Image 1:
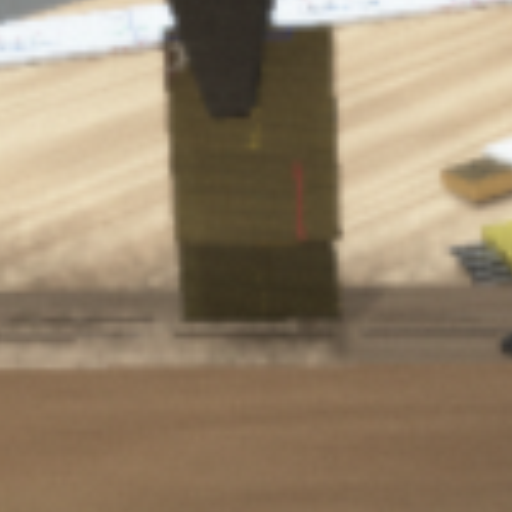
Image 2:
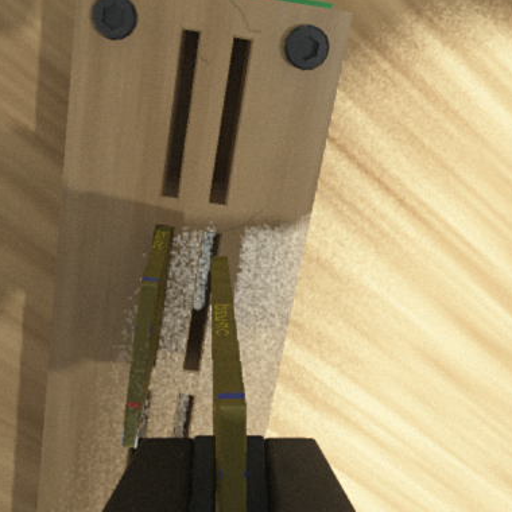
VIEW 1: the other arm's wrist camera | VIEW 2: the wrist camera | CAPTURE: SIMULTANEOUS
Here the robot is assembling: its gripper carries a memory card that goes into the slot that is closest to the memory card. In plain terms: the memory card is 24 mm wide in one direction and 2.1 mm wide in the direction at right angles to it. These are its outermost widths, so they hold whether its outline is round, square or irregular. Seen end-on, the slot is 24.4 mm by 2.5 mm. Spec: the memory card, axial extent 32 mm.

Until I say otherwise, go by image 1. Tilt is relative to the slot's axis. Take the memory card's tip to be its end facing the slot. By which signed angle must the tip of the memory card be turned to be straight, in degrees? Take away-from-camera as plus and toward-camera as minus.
-2.9°

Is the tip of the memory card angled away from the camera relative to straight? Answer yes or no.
yes

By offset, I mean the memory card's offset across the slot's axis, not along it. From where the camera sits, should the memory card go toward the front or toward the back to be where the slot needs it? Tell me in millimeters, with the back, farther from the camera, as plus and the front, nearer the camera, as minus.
+3 mm

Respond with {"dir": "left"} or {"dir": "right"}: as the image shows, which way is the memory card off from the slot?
{"dir": "right"}

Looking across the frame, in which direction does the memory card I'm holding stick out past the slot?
To the right.

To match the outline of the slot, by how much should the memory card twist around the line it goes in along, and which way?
Clockwise, 8.8°.

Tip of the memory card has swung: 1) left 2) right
1

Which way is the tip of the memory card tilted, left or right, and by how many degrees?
Left, 2.0 degrees

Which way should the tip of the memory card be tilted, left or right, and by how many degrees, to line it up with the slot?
Right, 2.0 degrees
